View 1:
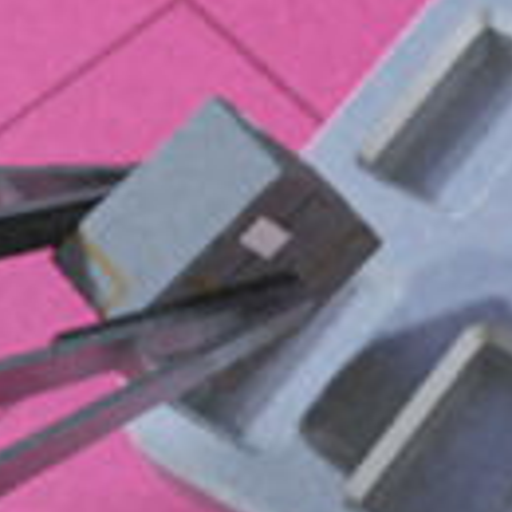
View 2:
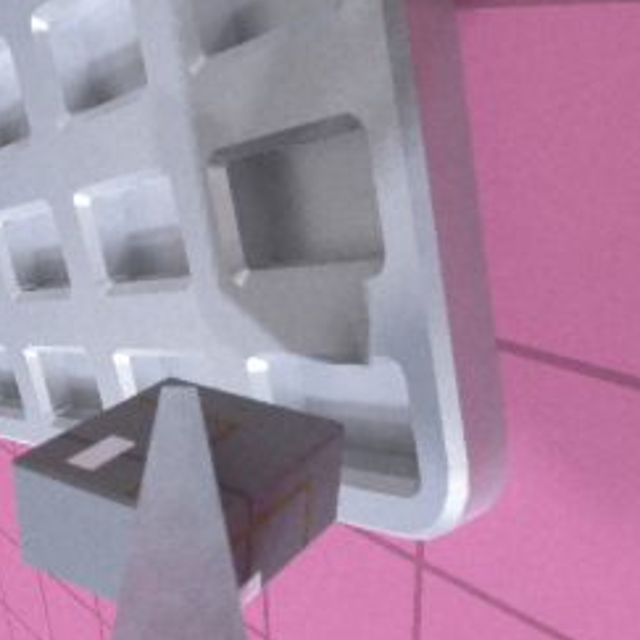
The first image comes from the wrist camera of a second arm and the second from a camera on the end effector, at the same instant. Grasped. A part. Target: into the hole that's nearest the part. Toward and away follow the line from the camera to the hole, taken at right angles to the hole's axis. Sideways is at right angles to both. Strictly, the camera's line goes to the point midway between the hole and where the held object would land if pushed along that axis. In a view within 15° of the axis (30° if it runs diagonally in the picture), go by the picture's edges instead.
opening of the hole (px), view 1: x=285, y=338
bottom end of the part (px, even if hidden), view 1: x=274, y=282
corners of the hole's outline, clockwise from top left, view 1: x=303, y=232, x=397, y=284, x=266, y=448, x=170, y=392
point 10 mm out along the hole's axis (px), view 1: x=270, y=298
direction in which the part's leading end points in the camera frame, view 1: [0.25, 0.24, 0.94]
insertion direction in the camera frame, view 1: [0.06, 0.51, 0.86]
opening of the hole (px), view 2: x=327, y=421
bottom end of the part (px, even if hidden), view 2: x=250, y=446
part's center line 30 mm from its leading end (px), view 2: x=110, y=543
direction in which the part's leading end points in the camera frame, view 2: [0.58, -0.39, 0.72]
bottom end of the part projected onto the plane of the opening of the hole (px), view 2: x=321, y=416
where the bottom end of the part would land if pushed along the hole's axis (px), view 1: x=293, y=334
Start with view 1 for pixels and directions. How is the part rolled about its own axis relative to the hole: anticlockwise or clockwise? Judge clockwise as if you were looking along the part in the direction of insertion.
clockwise
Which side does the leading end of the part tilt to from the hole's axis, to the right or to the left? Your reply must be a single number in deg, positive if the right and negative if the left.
16
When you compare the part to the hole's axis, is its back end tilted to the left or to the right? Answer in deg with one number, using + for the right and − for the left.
-16
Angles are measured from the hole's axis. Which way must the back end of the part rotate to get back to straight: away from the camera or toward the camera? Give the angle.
Away from the camera, 11°
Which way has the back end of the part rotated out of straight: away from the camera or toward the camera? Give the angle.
Toward the camera, 11°
